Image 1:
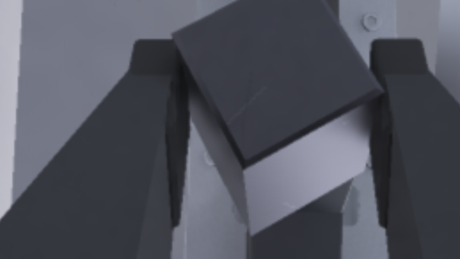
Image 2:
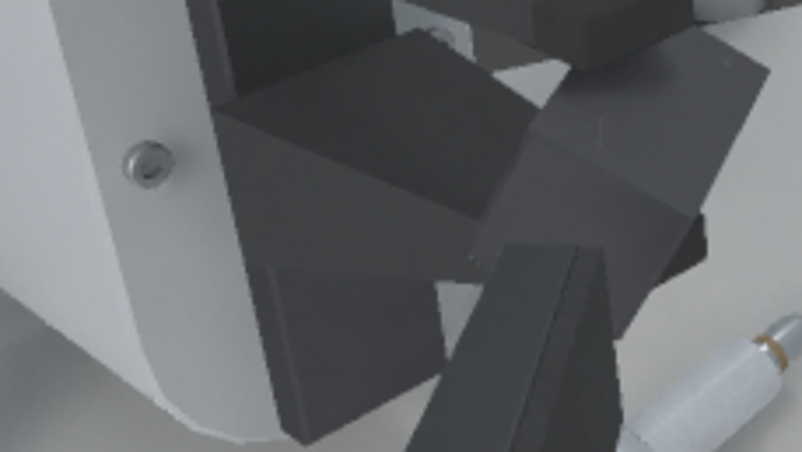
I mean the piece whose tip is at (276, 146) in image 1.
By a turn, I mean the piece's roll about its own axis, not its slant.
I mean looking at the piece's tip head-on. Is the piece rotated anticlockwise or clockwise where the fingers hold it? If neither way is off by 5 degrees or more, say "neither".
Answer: clockwise
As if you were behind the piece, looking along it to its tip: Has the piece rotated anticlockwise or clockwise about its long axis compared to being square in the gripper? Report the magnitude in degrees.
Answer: anticlockwise, 28.9 degrees
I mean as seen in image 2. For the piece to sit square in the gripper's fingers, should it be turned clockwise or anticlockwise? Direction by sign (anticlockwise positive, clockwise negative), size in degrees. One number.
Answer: 28.9
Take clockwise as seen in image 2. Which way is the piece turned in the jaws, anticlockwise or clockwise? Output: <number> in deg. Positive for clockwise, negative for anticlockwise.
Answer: 28.9
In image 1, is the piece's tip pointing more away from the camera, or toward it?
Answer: away
